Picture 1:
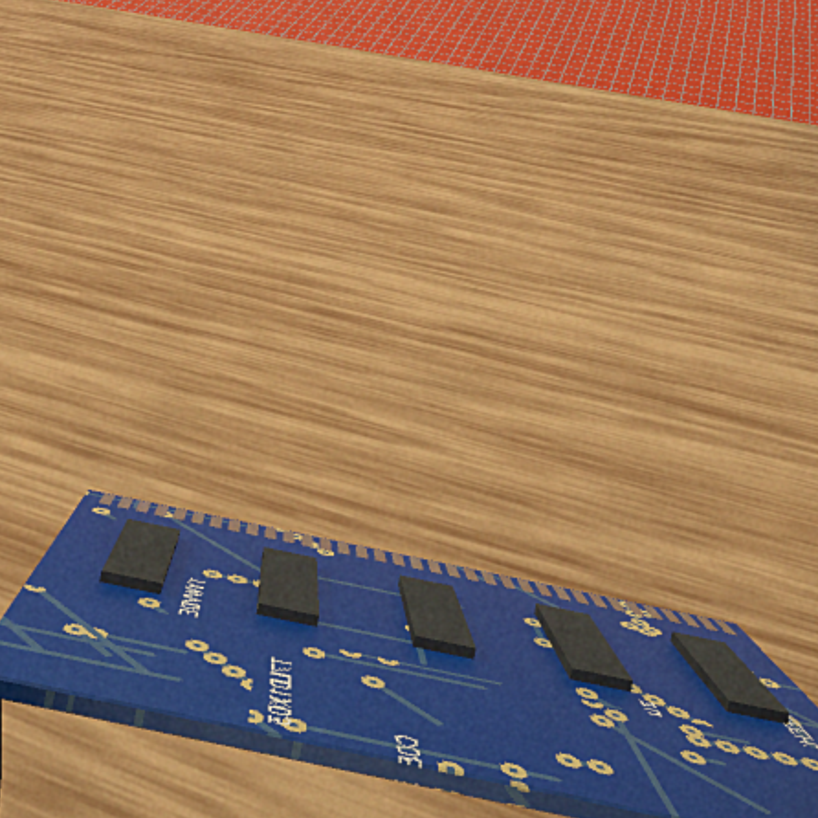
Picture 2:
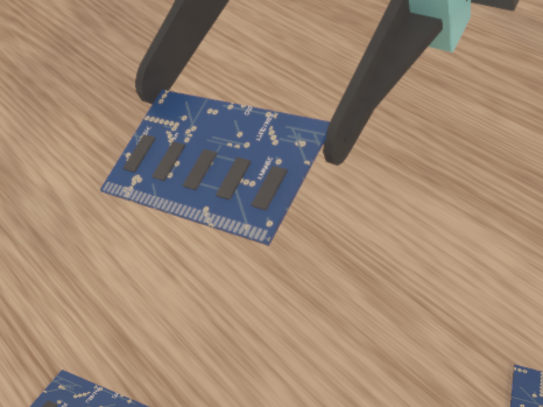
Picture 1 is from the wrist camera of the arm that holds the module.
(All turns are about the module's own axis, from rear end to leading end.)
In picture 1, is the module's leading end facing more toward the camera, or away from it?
Away

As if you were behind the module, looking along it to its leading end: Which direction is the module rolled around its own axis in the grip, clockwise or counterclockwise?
Clockwise

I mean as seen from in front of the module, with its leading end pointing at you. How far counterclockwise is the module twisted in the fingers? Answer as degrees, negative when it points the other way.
12

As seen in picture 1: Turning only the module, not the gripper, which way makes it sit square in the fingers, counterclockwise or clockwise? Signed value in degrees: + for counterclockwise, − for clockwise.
12
